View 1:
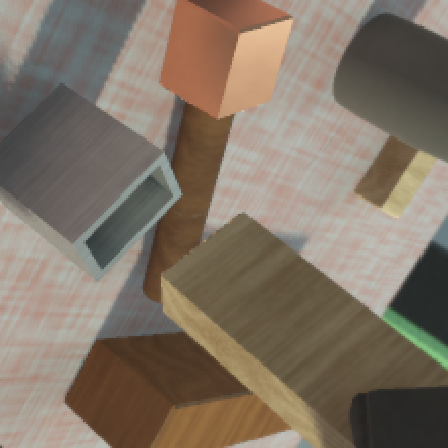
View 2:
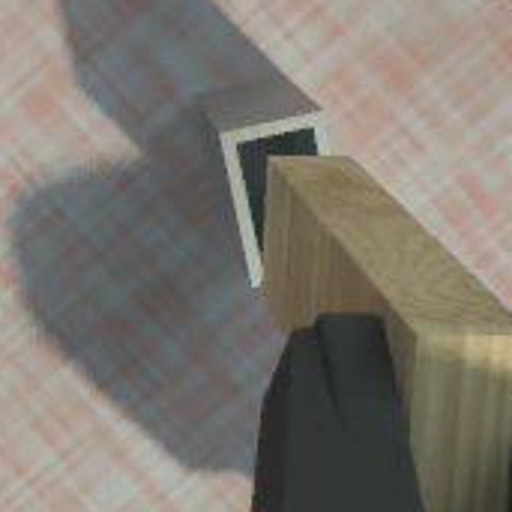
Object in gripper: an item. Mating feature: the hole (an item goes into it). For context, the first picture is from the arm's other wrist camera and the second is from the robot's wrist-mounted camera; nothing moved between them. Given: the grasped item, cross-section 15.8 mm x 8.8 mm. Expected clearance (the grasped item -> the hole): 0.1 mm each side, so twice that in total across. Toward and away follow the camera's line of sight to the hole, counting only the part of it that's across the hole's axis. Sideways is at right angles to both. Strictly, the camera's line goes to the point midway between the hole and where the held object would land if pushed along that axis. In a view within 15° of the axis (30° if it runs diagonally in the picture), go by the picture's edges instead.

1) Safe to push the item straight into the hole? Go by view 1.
Not yet. Tilt the item's rear end 3° up in the image, pivoting on its leading end. Turn it 14° counterclockwise, as seen from its rear end. Shift the item 1.3 mm down in the image. Then guide it straight in.

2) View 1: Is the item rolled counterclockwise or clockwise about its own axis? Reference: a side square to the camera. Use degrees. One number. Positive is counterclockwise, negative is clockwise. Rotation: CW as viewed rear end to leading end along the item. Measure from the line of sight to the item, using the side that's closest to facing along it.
-27
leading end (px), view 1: (200, 259)
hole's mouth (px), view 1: (130, 218)
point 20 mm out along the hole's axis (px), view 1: (228, 292)
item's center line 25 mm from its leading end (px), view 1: (336, 373)
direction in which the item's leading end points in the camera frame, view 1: [-0.63, -0.57, 0.52]
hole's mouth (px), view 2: (287, 199)
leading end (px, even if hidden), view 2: (303, 225)
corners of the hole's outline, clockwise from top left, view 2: (235, 143), (313, 126), (339, 255), (262, 272)
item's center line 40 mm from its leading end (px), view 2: (429, 385)
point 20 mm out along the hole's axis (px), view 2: (326, 251)
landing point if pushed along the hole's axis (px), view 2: (279, 192)
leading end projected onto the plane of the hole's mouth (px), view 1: (134, 210)

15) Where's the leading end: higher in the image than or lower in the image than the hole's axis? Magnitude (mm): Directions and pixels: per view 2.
higher, 0.9 mm

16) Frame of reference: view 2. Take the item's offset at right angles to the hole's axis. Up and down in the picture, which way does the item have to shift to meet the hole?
Down
